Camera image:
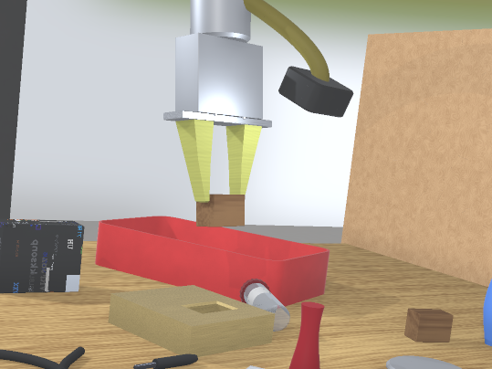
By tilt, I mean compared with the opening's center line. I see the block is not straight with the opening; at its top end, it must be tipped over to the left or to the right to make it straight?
It must be tipped to the right.
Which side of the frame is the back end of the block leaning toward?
Left
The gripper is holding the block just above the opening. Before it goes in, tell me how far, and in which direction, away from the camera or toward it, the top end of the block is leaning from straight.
6.3 degrees, away from the camera
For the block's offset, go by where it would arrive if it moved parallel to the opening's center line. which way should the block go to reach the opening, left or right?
left
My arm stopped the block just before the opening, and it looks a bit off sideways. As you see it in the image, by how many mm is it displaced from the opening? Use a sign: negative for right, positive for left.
-1.4 mm
